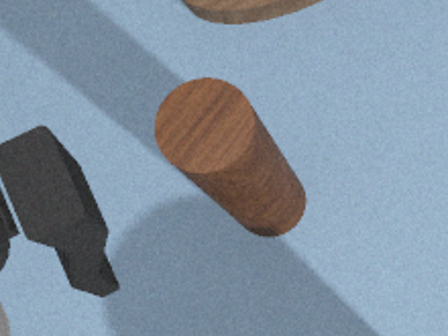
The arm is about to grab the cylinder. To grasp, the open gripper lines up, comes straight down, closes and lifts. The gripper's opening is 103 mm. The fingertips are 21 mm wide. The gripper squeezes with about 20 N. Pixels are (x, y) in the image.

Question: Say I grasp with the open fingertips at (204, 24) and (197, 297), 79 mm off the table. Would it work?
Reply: Yes
